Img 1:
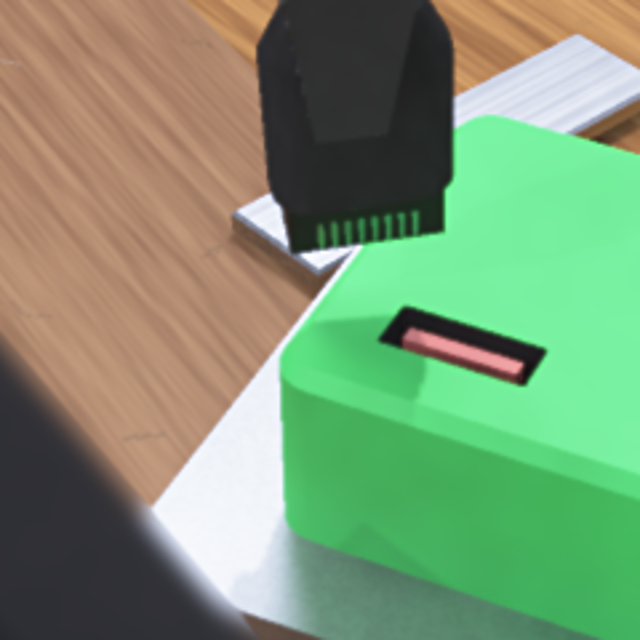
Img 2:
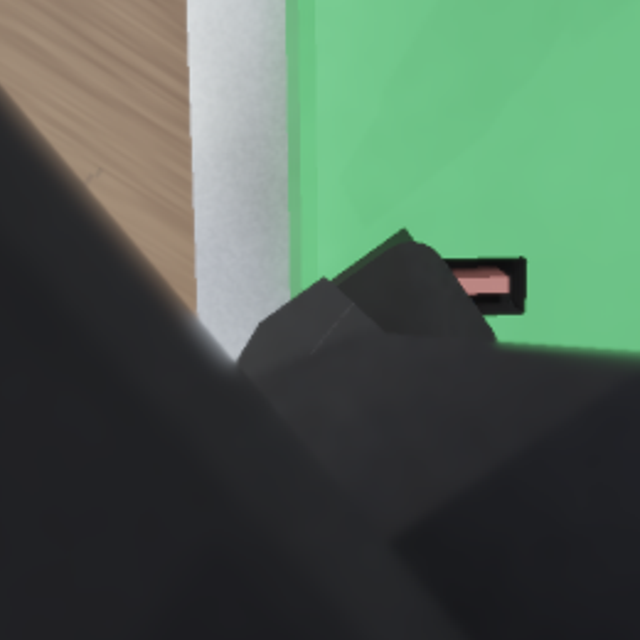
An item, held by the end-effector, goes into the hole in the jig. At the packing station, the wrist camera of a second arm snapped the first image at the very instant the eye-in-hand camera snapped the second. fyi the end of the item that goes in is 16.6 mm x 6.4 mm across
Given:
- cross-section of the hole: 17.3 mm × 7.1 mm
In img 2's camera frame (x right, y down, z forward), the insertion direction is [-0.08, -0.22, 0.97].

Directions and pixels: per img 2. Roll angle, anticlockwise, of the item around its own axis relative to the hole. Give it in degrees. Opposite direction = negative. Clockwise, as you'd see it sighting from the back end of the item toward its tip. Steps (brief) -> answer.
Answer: Across its tip, its midline runs from (296, 337) to (420, 248)
Matched to the hole, that would run from (281, 296) to (433, 290)
So it's rolled about 36° anticlockwise
Answer: 36
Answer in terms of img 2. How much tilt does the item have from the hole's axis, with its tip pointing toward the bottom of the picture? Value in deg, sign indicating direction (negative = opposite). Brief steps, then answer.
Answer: Tip at (358, 293)
10 mm back along its center line: (372, 327)
If it were straight, that would be at (371, 316)
The difference has a component of 11.9 px toward the bottom of the picture
At about 9.74 px/mm, that's 11.9 / 9.74 = 1.2 mm
Its back end leans asin(1.2 / 10) = 7° that way, so its tip points toward the top of the picture
Answer: -7
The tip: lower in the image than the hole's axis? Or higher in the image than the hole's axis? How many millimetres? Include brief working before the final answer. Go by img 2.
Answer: Tip at (358, 293), hole at (454, 287)
Gap along the axis ≈ 10.1 mm
Pushed straight in, it lands at (346, 273)
Its miss has a component of 16.2 px toward the top of the picture
Scale that way ≈ 8.29 px/mm
Offset = 16.2 / 8.29 = 2.0 mm
Answer: 2.0 mm higher
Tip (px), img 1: (363, 225)
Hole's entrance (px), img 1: (463, 345)
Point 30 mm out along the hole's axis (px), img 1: (473, 107)
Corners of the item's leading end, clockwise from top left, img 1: (280, 215), (433, 193), (446, 234), (291, 257)
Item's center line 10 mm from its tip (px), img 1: (360, 153)
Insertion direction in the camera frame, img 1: [-0.06, 0.68, 0.73]
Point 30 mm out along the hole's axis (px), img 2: (525, 361)
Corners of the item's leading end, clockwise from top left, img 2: (279, 316), (404, 225), (436, 270), (313, 358)
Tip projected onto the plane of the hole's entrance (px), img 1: (363, 300)
